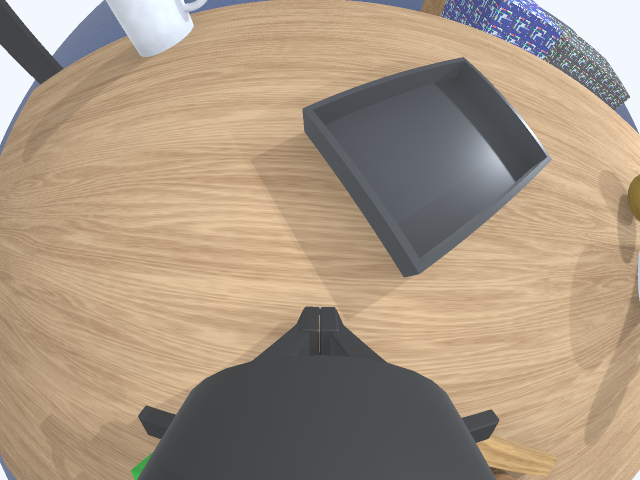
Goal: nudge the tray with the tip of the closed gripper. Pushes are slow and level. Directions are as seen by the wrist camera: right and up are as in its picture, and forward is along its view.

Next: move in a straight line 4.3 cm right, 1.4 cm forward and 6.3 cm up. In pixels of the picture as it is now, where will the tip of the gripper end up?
[399, 202]

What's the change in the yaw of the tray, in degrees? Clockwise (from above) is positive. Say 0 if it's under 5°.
0

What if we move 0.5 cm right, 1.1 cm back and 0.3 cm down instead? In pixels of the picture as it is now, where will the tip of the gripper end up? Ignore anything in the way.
[330, 341]

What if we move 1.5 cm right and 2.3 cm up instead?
[350, 280]

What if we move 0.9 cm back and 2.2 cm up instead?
[319, 286]
